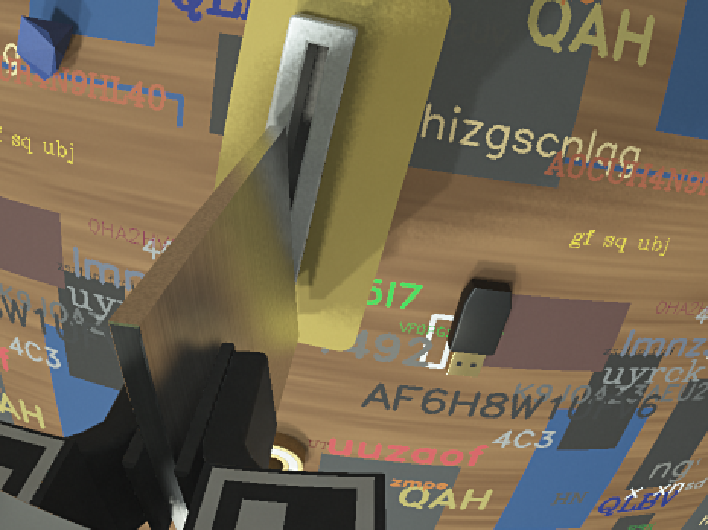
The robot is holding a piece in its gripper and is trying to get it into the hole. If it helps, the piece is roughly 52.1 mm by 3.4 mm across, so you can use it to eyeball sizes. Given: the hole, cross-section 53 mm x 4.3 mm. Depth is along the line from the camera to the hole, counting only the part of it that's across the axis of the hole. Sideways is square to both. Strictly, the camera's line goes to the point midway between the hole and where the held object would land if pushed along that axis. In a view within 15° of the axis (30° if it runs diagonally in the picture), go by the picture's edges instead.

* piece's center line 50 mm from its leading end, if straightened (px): [235, 394]
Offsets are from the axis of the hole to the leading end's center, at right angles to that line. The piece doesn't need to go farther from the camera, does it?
No, it doesn't.
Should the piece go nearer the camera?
Yes
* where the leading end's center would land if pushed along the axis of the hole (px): [286, 235]
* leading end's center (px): [284, 239]
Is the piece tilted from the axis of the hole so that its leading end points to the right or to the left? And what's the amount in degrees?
right, 3 degrees
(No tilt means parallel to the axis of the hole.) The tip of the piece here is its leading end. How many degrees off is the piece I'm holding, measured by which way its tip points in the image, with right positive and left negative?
3°
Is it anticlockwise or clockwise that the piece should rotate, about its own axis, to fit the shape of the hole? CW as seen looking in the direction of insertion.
clockwise
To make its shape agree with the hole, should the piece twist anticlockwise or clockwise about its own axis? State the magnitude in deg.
clockwise, 14 degrees
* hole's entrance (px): [290, 166]
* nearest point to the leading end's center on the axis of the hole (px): [289, 169]
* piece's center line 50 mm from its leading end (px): [219, 390]
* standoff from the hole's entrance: 2 mm
